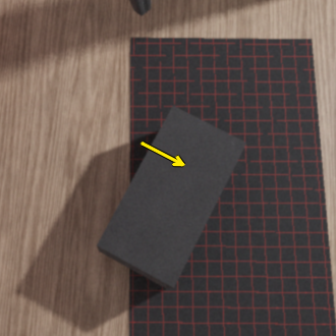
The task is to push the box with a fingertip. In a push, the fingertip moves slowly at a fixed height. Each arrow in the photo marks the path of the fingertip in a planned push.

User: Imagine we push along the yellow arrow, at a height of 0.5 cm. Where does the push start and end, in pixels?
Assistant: From [142, 143] to [182, 164]

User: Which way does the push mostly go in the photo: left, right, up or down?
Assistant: right

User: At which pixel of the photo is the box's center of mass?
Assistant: [169, 199]

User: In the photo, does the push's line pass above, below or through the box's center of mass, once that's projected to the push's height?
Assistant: Above it

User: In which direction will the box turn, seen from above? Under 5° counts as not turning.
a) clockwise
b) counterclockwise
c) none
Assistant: a
